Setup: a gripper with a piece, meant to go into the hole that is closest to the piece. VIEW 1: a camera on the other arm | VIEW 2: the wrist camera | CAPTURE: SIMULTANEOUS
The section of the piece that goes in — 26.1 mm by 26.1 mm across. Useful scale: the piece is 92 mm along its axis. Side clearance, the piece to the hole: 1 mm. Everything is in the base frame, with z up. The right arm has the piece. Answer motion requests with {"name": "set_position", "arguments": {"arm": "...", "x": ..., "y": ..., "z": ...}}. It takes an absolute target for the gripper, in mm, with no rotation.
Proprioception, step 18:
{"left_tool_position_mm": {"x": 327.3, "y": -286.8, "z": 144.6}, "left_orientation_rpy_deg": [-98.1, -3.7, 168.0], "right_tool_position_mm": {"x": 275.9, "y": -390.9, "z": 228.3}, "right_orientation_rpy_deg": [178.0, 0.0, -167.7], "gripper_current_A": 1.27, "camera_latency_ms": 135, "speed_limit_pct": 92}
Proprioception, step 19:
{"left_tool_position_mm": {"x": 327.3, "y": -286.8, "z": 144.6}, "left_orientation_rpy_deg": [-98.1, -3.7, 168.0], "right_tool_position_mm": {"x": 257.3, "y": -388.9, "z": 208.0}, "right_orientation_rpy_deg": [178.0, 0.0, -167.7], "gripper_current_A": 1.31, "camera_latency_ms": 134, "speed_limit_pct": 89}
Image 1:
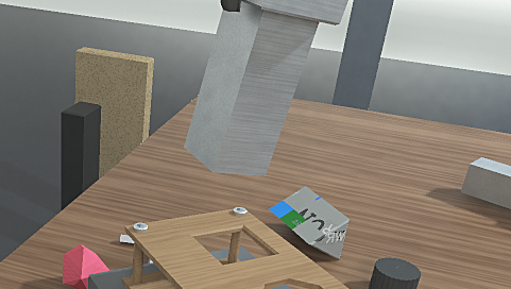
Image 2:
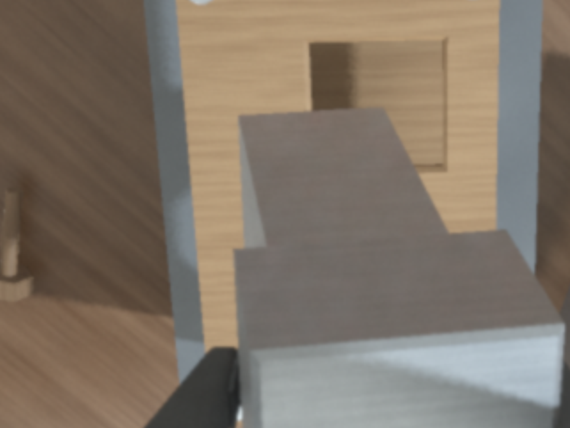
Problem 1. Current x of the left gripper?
327.3

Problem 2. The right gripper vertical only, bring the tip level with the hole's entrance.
{"name": "set_position", "arguments": {"arm": "right", "x": 257.3, "y": -388.9, "z": 166.0}}

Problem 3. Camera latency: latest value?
134 ms
